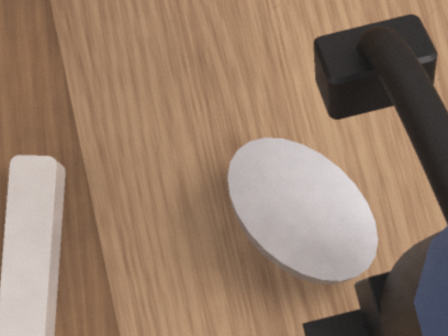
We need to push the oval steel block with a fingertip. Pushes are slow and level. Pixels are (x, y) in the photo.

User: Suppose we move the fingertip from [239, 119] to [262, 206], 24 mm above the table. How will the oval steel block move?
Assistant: It slides, and turns counterclockwise by about 20° (seen from above).
